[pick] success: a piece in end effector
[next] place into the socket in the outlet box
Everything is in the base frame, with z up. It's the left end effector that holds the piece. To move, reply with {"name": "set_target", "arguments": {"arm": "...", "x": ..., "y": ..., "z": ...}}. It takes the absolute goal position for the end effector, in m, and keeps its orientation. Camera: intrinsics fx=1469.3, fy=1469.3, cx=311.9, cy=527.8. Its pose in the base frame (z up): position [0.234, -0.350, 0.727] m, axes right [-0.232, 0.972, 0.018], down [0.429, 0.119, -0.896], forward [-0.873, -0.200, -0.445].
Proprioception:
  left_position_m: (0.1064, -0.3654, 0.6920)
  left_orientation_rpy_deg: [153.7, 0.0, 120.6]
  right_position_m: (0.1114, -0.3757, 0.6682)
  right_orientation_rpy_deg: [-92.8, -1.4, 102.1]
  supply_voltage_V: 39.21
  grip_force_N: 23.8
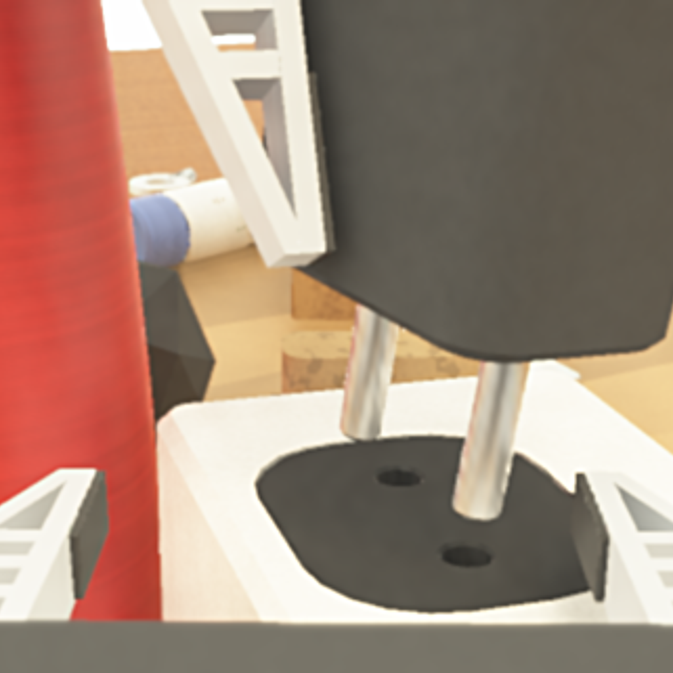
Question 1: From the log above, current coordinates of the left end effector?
(0.1064, -0.3654, 0.6920)
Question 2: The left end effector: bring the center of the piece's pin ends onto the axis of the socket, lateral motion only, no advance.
{"name": "set_target", "arguments": {"arm": "left", "x": 0.0994, "y": -0.3645, "z": 0.6920}}
